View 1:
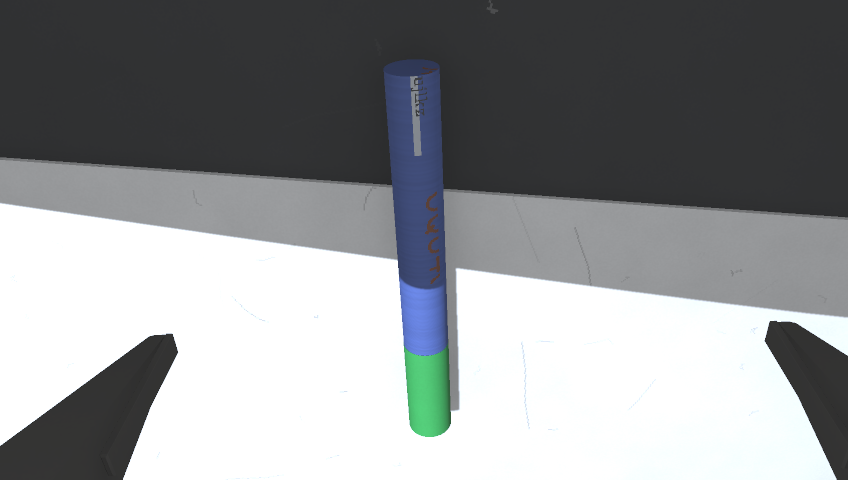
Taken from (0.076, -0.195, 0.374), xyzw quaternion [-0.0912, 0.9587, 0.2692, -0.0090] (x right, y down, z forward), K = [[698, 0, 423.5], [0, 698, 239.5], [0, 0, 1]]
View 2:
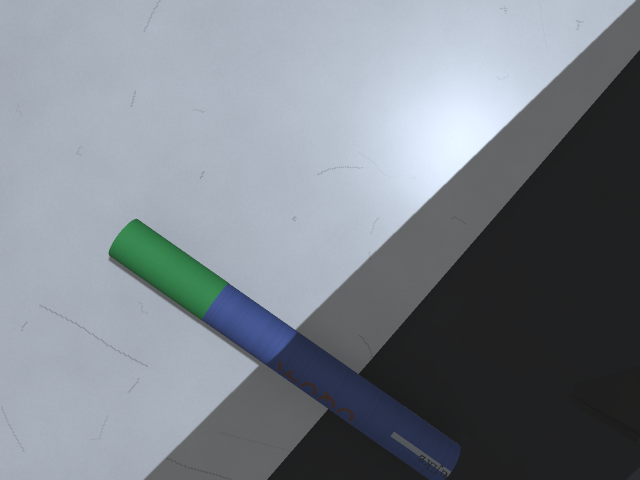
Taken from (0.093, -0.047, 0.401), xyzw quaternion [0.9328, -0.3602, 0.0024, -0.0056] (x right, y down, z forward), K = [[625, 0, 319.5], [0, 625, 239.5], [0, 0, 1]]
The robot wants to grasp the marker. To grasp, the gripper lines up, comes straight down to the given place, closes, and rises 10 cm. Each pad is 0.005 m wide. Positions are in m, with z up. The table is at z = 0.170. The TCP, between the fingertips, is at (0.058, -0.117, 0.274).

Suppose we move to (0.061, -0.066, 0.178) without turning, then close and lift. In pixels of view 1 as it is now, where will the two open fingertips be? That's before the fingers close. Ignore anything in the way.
(262, 273) and (579, 265)

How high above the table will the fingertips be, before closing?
0.008 m

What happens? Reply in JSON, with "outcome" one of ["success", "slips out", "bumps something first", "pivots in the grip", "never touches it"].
{"outcome": "success"}

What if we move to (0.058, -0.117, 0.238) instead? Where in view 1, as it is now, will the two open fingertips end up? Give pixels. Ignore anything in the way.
(228, 241) and (702, 228)

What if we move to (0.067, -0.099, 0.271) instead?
(136, 391) and (674, 382)

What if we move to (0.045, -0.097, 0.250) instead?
(265, 347) and (739, 338)

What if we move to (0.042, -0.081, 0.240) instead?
(283, 375) and (711, 368)

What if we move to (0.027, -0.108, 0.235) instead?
(355, 285) and (808, 273)

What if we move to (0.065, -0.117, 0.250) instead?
(179, 263) and (686, 250)
